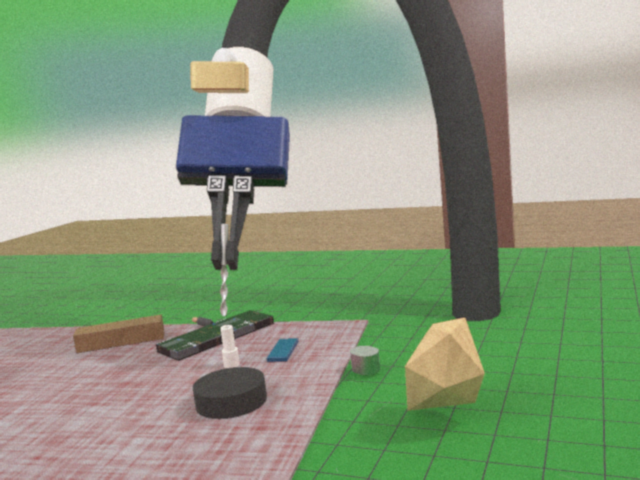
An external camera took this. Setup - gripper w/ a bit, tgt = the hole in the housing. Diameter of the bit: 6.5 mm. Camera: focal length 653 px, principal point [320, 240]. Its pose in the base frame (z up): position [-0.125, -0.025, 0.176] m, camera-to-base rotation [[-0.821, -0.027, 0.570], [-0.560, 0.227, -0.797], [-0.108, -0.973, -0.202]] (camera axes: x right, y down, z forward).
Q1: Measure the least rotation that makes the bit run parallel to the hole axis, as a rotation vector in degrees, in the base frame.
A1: [-12, 0, 0]
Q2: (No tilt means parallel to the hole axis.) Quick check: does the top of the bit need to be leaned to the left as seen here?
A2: Yes.
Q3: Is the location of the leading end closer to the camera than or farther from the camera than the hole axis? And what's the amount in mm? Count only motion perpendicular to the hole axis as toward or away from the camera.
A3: Can't tell exactly from this view: somewhere between 4.0 mm closer and 8.0 mm farther. I'd look again from closer, or from another side.
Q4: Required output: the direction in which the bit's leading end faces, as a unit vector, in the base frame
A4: [0.01, 0.21, -0.98]
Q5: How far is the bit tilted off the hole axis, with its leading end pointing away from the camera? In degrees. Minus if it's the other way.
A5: -9
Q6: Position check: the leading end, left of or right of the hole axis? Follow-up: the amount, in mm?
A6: left, 0.9 mm
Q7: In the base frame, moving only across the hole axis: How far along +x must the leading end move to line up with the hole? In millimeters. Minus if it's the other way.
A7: -3.5
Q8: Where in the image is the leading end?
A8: [223, 315]
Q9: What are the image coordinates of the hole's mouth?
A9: [226, 327]
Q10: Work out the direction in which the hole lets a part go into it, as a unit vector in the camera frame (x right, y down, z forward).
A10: [0.11, 0.97, 0.20]
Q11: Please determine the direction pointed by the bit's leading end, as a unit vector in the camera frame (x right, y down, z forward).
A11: [-0.02, 1.00, 0.03]
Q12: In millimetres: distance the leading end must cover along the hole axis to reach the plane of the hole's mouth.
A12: 10.3 mm
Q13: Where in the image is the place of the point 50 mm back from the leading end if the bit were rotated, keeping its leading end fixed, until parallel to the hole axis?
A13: [215, 262]
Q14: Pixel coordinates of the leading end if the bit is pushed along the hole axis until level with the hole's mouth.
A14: [225, 325]
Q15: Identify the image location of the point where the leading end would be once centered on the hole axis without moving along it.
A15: [224, 316]
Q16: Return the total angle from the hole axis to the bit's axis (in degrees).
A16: 12°
